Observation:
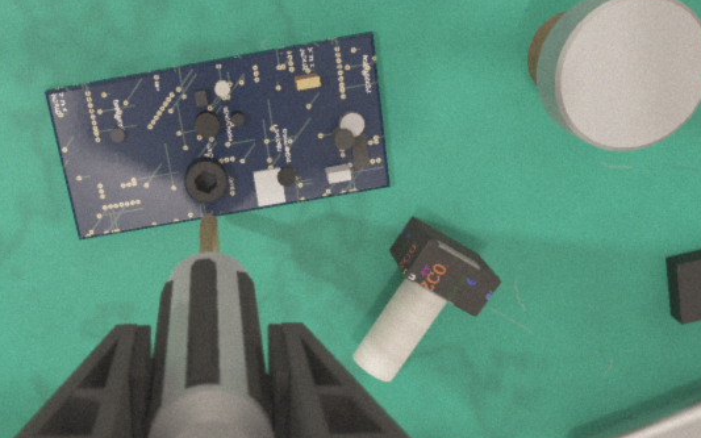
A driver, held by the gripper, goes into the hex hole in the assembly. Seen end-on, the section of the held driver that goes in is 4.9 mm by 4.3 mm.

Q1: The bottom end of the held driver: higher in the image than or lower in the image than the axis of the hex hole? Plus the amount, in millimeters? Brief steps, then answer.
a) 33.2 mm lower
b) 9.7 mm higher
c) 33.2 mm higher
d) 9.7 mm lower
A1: Tip at x=208, y=222, hex hole at x=205, y=182
Gap along the axis ≈ 1.7 mm
Pushed straight in, it lands at x=208, y=220
Its miss has a component of 37.4 px toward the bottom of the picture
Scale that way ≈ 3.86 px/mm
Offset = 37.4 / 3.86 = 9.7 mm
Answer: d
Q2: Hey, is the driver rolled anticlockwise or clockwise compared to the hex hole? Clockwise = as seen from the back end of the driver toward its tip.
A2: Clockwise
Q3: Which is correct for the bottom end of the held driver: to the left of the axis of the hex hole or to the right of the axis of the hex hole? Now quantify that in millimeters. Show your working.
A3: Tip at x=208, y=222, hex hole at x=205, y=182
Gap along the axis ≈ 1.7 mm
Pushed straight in, it lands at x=208, y=220
Its miss has a component of 3.0 px to the right
Scale that way ≈ 3.97 px/mm
Offset = 3.0 / 3.97 = 0.8 mm
Answer: Right, 0.8 mm
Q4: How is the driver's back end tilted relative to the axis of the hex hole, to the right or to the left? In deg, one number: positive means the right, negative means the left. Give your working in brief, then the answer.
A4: Tip at x=208, y=222
50 mm back along its center line: x=209, y=289
If it were straight, that would be at x=209, y=289
The difference has a component of 0.0 px to the left
At about 4.93 px/mm, that's 0.0 / 4.93 = 0.0 mm
Its back end leans asin(0.0 / 50) = 0° that way
Answer: 0
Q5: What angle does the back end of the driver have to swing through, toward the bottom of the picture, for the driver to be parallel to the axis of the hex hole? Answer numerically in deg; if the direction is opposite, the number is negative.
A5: 0
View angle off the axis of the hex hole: 14°
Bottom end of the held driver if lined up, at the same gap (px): x=205, y=184
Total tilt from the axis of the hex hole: 0°
